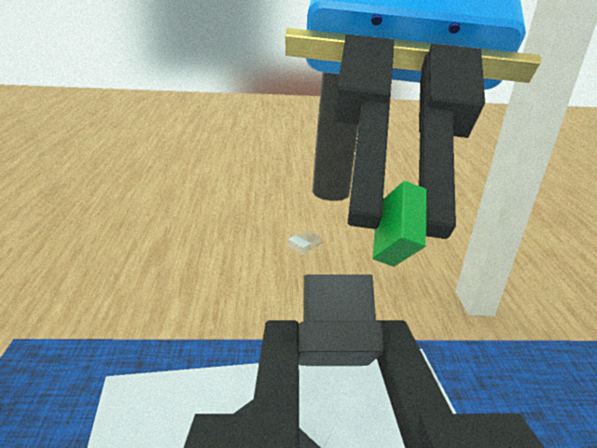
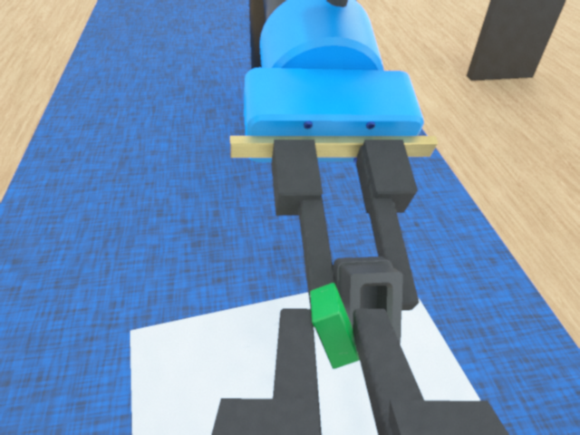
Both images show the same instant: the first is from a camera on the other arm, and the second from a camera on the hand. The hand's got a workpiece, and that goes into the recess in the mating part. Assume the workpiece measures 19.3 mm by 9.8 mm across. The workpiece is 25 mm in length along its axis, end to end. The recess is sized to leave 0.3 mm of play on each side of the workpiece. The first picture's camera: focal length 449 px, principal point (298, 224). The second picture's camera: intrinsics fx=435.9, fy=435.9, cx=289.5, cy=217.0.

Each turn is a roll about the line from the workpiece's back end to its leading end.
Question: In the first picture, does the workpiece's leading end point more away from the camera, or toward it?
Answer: toward

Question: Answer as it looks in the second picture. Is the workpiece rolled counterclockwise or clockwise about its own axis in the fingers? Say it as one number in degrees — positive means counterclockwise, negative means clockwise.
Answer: 22

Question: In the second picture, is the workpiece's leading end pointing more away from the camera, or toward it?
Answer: away

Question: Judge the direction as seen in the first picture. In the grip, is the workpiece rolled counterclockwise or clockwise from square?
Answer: clockwise
